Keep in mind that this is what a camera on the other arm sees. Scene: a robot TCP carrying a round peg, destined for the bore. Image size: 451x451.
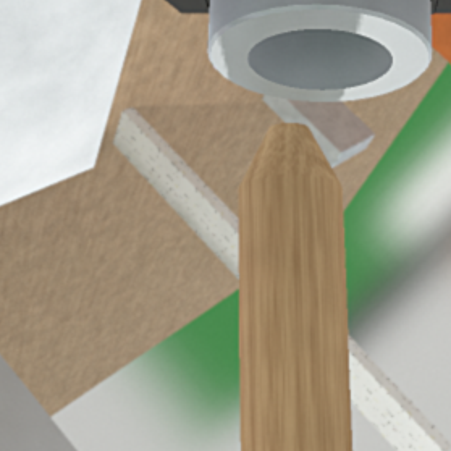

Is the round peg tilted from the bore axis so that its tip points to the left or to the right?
Left
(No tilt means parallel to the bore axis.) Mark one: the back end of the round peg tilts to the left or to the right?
right
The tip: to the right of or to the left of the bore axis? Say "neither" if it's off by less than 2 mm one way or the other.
Left
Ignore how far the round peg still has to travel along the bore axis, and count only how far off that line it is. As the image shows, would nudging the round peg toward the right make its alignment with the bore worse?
No
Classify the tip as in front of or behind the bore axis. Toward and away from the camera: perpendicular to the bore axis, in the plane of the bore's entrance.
Behind
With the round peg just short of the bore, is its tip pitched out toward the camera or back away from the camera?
Out toward the camera
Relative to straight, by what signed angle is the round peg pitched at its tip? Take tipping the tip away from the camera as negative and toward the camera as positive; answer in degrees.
+2°
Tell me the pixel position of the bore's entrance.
[320, 62]
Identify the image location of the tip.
[288, 128]
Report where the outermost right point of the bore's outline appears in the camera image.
[392, 64]
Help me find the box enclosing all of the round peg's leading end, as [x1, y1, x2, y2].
[268, 122, 309, 134]
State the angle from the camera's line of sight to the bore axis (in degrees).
66°
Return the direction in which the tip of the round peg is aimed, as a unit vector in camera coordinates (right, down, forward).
[-0.04, -0.98, 0.20]
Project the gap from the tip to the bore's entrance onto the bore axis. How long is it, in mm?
2.1 mm
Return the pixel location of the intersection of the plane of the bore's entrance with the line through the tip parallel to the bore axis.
[289, 115]
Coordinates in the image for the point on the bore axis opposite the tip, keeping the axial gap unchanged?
[320, 78]
